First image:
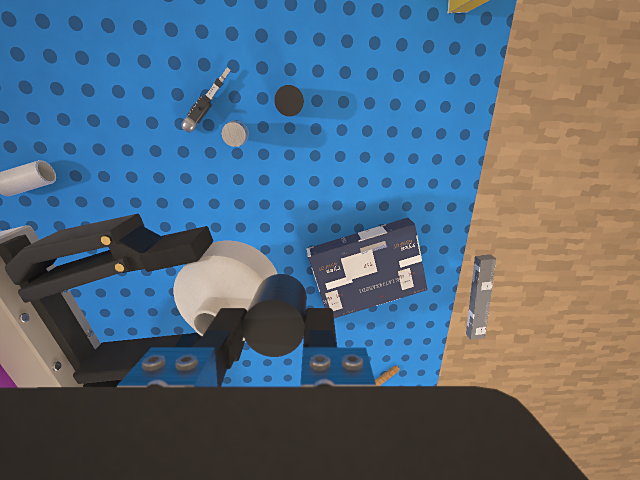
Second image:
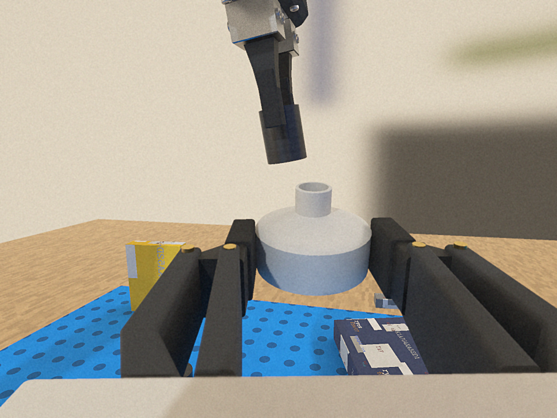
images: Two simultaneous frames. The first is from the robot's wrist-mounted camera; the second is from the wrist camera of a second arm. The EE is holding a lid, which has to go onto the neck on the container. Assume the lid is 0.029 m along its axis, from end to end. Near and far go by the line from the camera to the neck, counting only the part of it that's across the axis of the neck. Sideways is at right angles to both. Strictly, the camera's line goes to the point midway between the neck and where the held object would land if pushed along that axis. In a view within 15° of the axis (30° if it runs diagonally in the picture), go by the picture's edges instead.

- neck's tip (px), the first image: (207, 324)
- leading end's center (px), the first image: (281, 297)
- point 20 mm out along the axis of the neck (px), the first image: (189, 353)
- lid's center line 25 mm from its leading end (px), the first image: (274, 323)
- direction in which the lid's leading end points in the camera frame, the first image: [-0.01, -0.22, 0.98]
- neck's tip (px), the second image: (313, 186)
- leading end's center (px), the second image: (287, 160)
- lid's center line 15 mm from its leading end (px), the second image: (282, 134)
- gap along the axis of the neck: 3 mm
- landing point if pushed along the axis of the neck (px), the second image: (287, 165)
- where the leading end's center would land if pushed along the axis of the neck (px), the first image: (282, 294)
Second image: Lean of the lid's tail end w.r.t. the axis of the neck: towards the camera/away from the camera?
away
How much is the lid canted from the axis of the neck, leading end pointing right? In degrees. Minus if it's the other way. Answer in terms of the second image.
+10
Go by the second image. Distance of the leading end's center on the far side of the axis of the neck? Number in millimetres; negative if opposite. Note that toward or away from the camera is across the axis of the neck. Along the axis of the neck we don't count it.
+41
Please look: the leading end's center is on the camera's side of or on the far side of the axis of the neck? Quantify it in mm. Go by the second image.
far side, 41 mm
